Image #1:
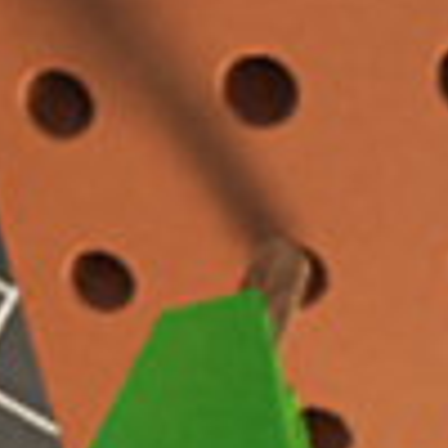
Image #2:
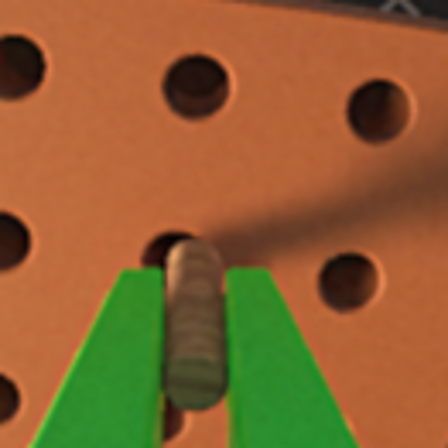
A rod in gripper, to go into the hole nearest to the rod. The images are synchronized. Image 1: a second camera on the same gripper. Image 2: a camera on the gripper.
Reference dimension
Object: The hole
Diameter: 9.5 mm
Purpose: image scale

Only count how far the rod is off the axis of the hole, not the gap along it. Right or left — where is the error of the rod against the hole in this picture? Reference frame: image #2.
Right
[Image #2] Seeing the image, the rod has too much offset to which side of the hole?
The right
